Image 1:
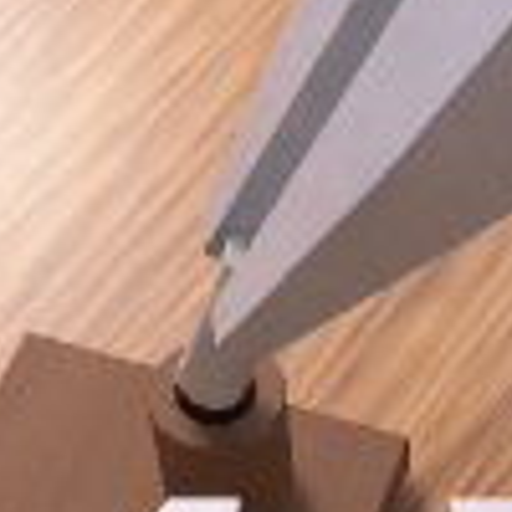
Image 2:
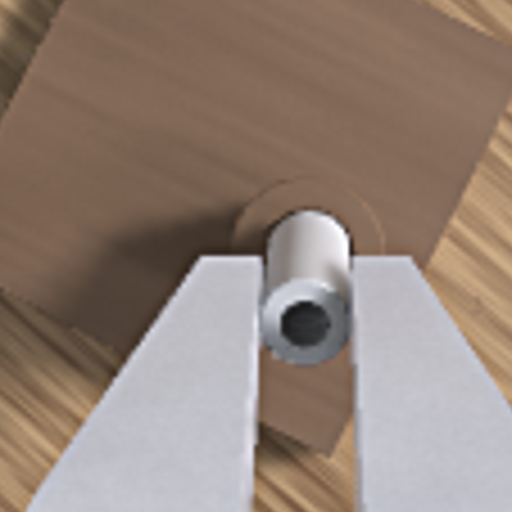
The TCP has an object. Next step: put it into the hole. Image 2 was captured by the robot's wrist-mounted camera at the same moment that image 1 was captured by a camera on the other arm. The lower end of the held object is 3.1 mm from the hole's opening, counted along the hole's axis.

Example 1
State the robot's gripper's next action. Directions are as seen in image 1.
Tilt the object's top 20 deg to the left, pivoting on its tip. Move the object 1 mm to the right. Then push it straight in.
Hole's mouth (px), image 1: [216, 391]
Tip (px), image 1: [210, 379]
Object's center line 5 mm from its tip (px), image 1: [218, 362]
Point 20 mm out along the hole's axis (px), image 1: [206, 319]
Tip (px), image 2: [308, 249]
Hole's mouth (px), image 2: [306, 255]
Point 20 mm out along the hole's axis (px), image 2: [305, 250]
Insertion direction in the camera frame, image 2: [0.00, 0.05, 1.00]
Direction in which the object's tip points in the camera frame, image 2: [0.01, -0.28, 0.96]
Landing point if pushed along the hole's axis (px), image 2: [309, 250]
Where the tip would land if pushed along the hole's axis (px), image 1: [212, 390]
